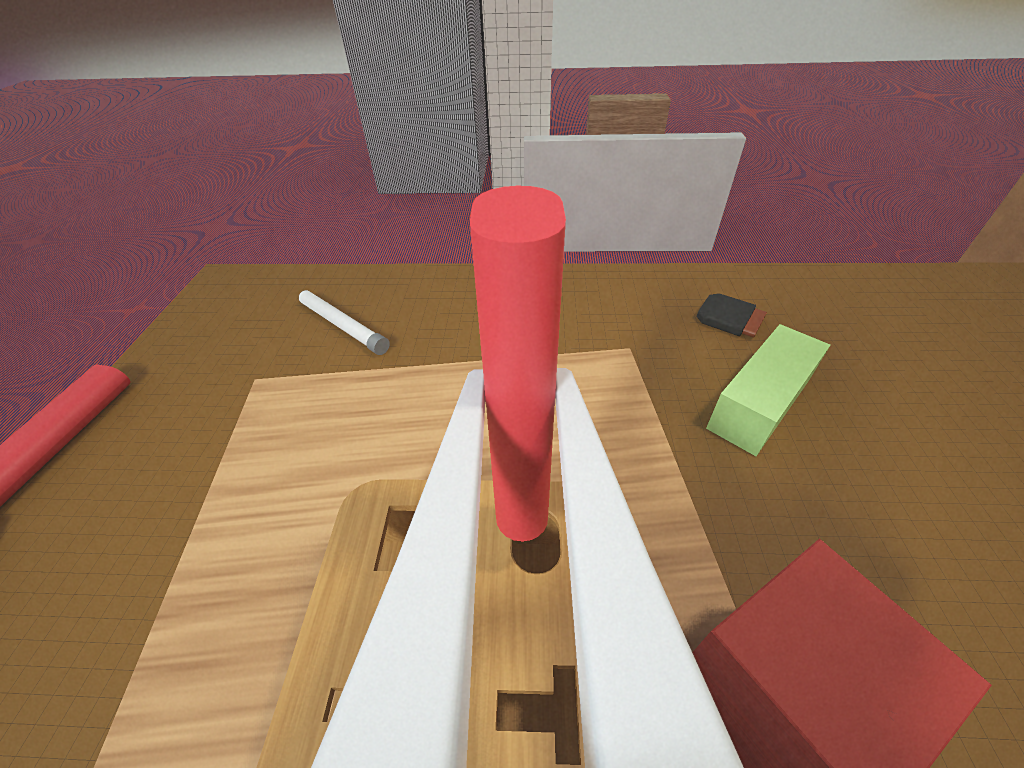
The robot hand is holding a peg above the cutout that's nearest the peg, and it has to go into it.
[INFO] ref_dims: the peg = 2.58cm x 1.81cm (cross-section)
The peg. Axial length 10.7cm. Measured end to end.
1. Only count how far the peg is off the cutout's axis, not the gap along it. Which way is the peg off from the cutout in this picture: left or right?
left

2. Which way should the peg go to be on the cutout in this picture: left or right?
right

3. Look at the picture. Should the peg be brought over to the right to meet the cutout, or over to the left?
right

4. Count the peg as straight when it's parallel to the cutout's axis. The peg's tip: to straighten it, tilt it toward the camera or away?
Away, by 2°.

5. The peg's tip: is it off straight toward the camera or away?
Toward, by 2°.

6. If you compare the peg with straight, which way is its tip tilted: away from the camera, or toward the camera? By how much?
Toward the camera, 2 degrees

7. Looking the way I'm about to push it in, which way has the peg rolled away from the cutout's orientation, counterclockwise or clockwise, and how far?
Counterclockwise, 2°.

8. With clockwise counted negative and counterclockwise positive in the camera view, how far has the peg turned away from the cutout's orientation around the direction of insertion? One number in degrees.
+2°

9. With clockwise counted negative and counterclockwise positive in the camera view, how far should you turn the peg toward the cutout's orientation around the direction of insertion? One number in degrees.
-2°
